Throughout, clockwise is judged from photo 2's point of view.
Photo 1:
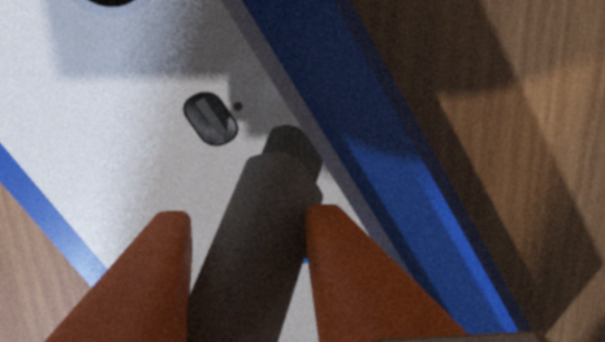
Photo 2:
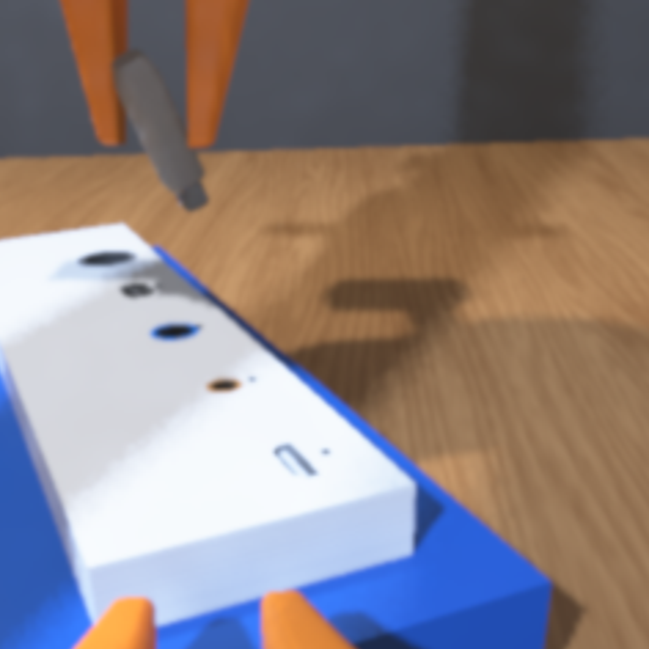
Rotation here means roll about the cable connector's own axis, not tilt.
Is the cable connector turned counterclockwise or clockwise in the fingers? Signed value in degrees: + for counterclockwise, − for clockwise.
31

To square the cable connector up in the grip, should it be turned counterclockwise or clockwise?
Clockwise

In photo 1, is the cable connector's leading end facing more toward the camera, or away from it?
Away
